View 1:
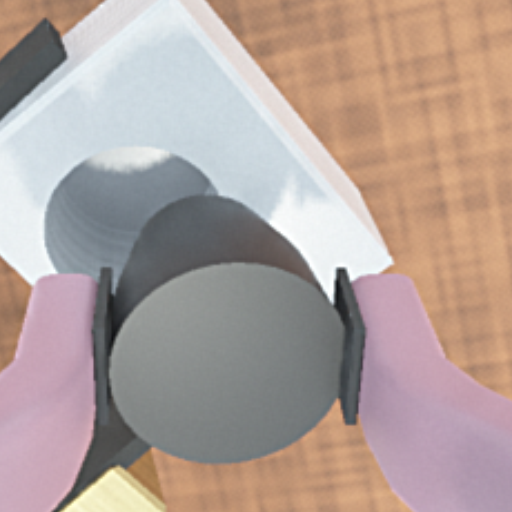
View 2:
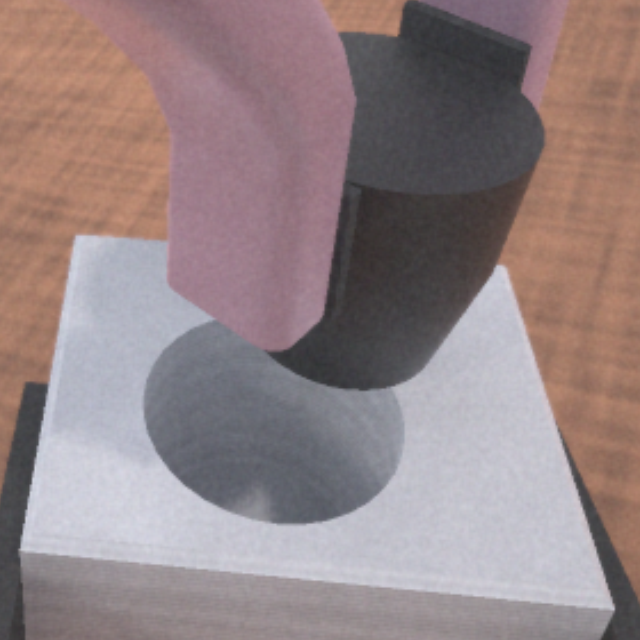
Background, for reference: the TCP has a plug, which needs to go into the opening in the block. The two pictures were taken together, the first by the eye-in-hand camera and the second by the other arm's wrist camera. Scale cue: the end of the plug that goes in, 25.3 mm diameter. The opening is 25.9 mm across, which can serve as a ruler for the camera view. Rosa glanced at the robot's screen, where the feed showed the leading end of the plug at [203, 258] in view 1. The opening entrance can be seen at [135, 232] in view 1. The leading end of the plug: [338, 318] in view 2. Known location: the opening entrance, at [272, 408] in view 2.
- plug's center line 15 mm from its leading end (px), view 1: [217, 317]
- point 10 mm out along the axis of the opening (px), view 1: [135, 267]
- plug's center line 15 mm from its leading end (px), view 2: [364, 200]
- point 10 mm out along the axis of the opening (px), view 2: [282, 338]
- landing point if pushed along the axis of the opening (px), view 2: [330, 364]
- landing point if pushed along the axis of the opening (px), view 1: [200, 236]
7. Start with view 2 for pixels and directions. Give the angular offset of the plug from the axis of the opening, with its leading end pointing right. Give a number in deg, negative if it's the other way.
-1
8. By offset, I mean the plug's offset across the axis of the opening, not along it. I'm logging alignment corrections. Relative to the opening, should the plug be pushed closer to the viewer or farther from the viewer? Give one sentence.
It should be pushed closer to the viewer.
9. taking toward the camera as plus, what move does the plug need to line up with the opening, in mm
+8 mm
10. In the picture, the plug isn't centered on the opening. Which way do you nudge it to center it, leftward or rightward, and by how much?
Leftward, 5 mm
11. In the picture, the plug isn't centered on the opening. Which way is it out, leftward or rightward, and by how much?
Rightward, 5 mm
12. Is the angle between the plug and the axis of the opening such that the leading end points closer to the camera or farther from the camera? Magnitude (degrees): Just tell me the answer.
3° closer
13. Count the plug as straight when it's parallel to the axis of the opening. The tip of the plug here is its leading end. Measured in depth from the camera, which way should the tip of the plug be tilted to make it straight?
Away from the camera
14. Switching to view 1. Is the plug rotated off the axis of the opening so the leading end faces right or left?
left
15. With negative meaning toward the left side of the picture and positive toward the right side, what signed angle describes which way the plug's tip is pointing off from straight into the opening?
-3°
